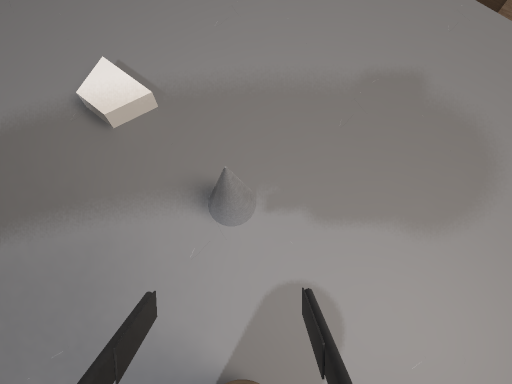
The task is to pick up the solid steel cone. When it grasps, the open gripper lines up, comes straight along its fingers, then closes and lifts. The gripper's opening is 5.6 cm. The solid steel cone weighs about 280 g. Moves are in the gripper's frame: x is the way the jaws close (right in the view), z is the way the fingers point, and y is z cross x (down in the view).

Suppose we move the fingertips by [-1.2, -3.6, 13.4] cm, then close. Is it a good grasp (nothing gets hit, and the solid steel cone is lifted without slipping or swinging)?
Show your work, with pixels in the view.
Open fingertips: [188, 181] and [260, 180]
Their height above the table: 4.5 cm
Way in: clear.
The fingers overlap it by 1.7 cm from their tips.
Width at the pads: 1.6 cm
Once gripped, the pads press on it about 20° from head-on.
Weight: about 280 g
Center of mass: [230, 195]
The pads can hold that.
Answer: Yes

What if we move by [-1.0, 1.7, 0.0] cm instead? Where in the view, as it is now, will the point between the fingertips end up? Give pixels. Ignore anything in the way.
[204, 344]

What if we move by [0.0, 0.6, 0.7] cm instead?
[231, 307]

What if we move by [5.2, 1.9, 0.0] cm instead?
[362, 345]

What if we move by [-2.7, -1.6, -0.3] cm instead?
[155, 266]

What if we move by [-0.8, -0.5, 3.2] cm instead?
[217, 262]

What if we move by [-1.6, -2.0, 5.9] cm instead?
[206, 221]

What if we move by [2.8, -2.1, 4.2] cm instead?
[290, 224]
